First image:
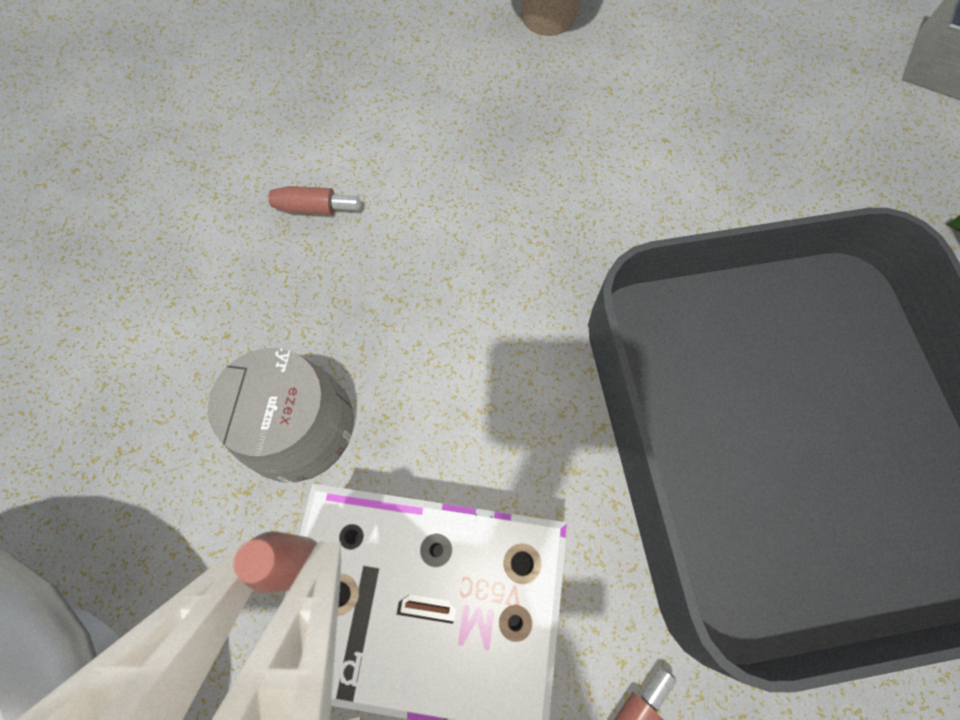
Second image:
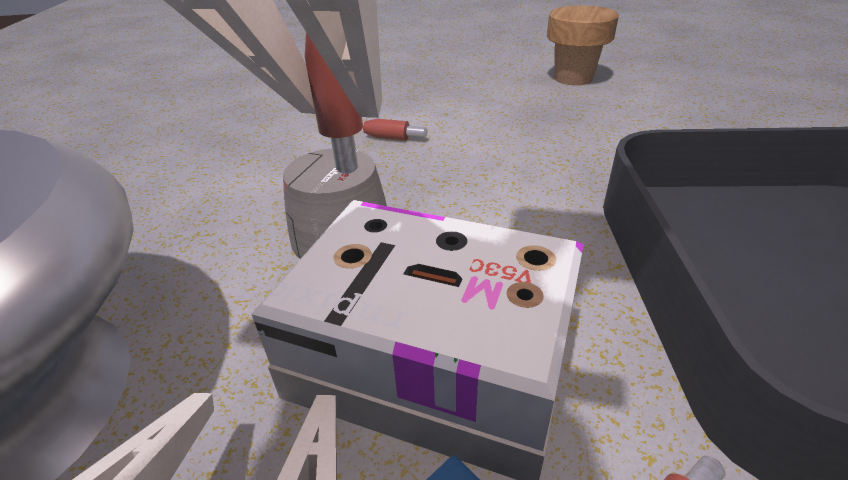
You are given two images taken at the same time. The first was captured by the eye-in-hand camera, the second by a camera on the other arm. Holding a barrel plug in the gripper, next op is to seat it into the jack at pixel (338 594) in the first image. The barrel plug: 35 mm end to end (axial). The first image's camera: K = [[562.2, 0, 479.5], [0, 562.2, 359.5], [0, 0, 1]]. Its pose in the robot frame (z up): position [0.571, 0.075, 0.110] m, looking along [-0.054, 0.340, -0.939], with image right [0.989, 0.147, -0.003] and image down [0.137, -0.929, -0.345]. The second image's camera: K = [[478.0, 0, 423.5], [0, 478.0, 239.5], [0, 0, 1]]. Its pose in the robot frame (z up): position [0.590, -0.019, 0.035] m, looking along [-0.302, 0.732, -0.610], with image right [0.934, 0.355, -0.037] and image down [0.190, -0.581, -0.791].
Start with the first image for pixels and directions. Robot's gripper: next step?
Shift the barrel plug 1.0 mm right and 7.4 mm down in the image. Then push it straight in.
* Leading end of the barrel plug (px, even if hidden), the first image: x=314, y=562
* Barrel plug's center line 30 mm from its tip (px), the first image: x=264, y=561
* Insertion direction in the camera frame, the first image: [0.00, 0.34, 0.94]
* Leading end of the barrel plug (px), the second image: x=347, y=170
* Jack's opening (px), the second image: x=352, y=255
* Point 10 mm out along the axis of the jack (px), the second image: x=347, y=224
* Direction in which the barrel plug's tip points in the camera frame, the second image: [0.04, 0.79, 0.61]
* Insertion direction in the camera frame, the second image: [0.04, 0.79, 0.61]
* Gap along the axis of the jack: 21.2 mm
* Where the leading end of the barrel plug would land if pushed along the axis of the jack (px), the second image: x=358, y=238
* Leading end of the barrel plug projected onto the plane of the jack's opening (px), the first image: x=337, y=563
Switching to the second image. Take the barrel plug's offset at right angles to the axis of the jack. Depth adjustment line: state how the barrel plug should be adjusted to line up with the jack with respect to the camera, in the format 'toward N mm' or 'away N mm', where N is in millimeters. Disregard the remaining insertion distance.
toward 7.1 mm
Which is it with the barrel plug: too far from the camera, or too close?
Too far from the camera, 7.1 mm.
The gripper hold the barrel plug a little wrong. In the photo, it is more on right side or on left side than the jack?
Right side
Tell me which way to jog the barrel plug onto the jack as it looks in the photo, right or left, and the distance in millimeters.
Left, 2.1 millimeters
